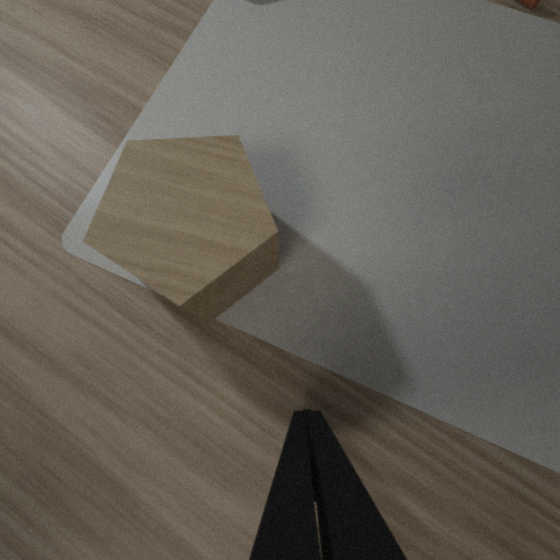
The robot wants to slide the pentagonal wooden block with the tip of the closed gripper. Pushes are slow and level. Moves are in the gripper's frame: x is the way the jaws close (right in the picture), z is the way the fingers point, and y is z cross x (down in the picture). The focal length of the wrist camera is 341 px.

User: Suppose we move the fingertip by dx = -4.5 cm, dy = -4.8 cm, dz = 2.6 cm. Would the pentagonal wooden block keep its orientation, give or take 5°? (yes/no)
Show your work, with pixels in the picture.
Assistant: The push goes from (306, 424) to (199, 287).
In the picture, it goes mostly up.
The center of mass is at (196, 232). Projected to the push's height, it's at (205, 246).
The push's line passes left of the center of mass.
Pushing up, left of the center of mass, turns it clockwise.
Answer: no

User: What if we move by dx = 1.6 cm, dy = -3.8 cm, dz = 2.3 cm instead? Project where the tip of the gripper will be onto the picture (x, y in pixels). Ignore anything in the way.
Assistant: (341, 313)
